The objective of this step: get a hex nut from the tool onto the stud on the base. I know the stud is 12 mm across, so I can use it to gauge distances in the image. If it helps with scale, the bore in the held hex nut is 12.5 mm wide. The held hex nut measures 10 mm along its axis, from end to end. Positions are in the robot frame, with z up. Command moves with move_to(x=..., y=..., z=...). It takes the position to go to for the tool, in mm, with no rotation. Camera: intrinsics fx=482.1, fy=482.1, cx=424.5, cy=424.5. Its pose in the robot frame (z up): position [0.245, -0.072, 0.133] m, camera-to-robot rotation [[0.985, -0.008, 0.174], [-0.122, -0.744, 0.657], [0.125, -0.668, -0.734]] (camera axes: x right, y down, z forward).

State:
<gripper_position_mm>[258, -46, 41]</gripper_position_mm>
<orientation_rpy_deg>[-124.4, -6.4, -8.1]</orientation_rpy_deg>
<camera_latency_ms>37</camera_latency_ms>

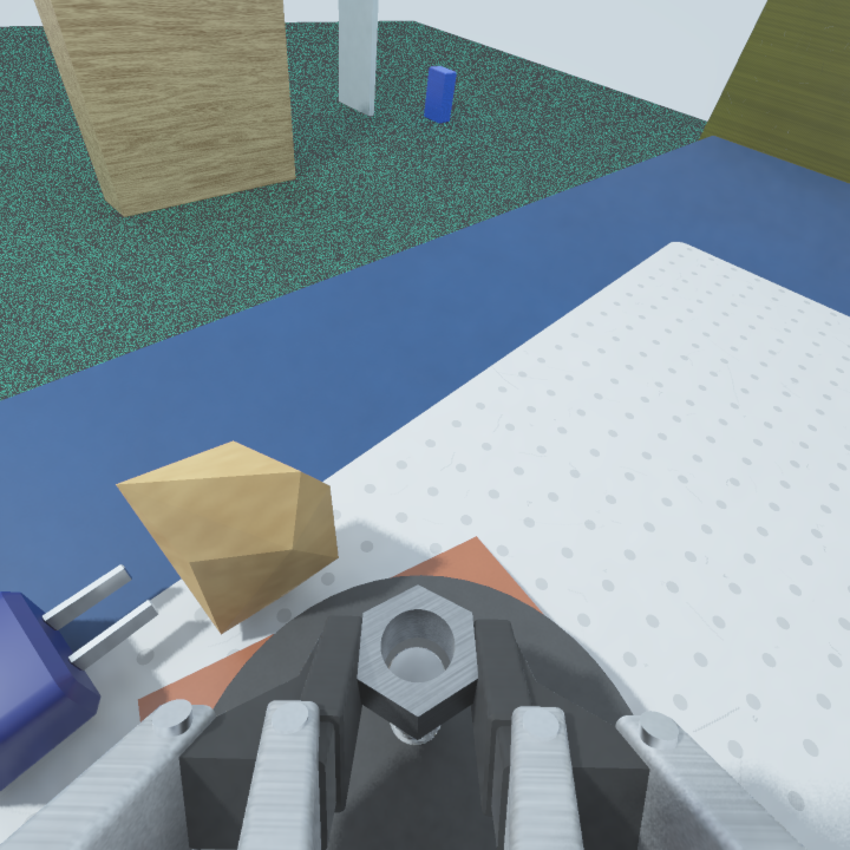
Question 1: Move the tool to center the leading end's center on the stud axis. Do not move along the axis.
move_to(x=258, y=-43, z=40)
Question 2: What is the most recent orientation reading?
[-124.4, -6.4, -8.1]
